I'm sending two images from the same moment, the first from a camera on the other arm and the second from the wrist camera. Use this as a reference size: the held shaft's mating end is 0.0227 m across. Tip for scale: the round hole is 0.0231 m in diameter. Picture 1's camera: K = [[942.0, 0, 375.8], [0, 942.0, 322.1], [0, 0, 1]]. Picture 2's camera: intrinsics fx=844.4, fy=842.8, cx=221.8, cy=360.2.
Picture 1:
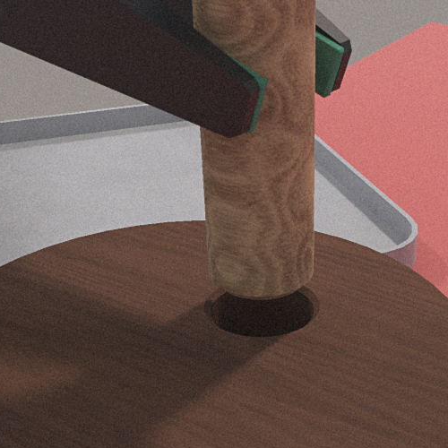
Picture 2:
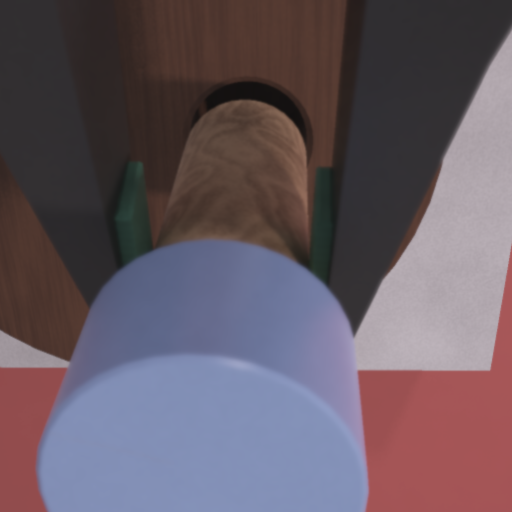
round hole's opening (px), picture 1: [262, 305]
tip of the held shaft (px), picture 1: [261, 277]
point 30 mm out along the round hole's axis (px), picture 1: [258, 181]
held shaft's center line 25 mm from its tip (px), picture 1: [258, 172]
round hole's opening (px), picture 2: [247, 142]
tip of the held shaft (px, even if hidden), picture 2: [245, 156]
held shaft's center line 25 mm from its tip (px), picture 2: [237, 213]
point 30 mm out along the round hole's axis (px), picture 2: [238, 207]
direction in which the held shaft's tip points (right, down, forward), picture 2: [0.07, -0.57, 0.82]
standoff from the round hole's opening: 7 mm
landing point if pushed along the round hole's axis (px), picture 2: [247, 142]
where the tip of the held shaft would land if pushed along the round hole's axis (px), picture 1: [262, 305]
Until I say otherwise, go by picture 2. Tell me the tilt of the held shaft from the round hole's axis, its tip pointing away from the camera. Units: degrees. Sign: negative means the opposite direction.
0.0
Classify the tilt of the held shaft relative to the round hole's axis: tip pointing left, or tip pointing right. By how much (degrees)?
0.0°
